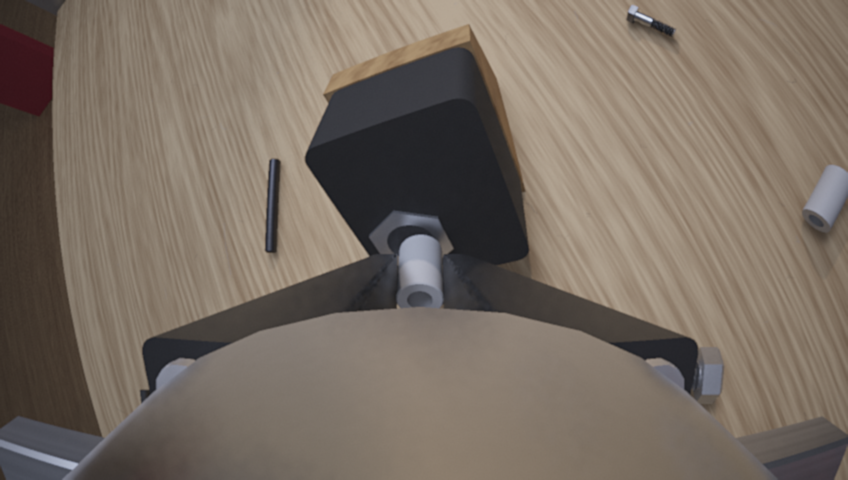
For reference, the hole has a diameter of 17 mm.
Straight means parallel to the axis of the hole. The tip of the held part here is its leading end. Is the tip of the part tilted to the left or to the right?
The tip is tilted to the left.

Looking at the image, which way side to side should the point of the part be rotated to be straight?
Right

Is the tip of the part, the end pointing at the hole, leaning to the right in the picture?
No

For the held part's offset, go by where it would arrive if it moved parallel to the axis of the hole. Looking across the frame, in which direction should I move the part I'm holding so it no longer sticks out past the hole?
To the left.

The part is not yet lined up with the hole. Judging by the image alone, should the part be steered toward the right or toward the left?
Toward the left

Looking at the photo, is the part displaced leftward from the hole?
No

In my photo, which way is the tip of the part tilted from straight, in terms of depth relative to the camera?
Away from the camera

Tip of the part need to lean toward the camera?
Yes
